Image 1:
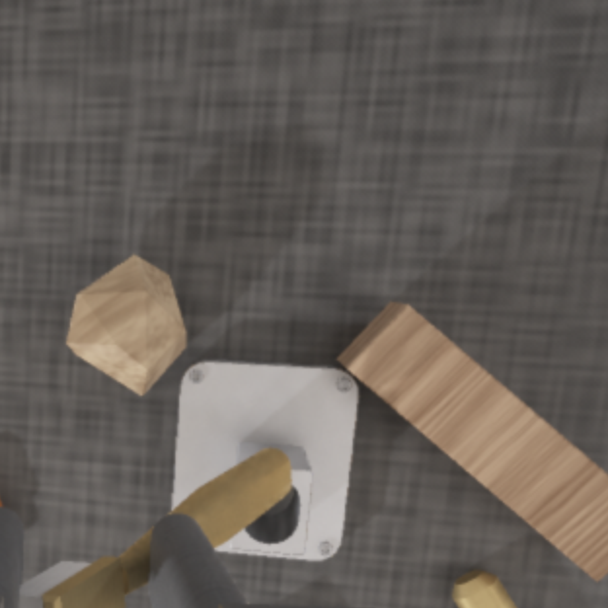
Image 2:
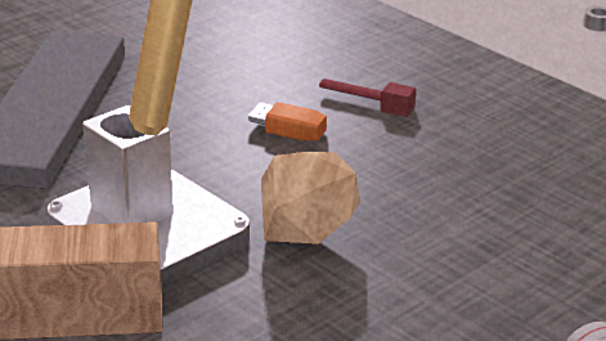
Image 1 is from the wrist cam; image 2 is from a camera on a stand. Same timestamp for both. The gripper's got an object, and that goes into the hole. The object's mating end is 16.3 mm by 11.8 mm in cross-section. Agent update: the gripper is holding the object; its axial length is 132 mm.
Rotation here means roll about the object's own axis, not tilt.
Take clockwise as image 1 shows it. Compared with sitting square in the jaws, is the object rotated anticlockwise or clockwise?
anticlockwise

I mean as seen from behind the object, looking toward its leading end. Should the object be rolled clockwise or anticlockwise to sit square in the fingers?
clockwise

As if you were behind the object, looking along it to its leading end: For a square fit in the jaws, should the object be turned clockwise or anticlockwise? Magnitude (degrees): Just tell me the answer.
10° clockwise

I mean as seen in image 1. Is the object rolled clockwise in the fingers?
no
